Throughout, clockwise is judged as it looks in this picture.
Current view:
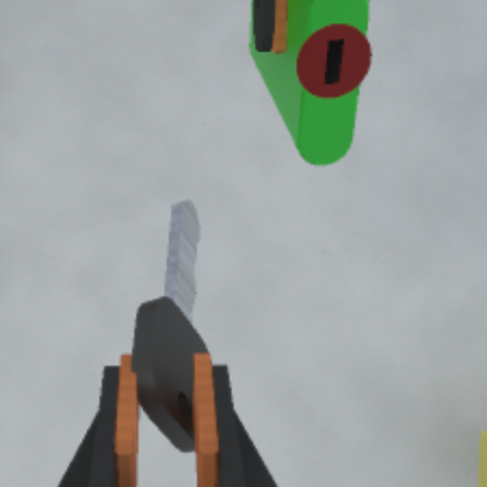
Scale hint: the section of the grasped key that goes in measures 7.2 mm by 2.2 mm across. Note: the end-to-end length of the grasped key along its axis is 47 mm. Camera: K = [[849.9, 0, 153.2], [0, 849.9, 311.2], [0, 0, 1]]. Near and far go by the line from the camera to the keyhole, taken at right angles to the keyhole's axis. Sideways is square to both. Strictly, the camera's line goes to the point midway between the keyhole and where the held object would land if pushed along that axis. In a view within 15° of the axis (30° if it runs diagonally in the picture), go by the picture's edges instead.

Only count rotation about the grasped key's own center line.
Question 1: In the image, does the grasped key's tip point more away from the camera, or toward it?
away
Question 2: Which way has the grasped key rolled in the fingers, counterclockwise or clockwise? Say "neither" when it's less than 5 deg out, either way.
counterclockwise
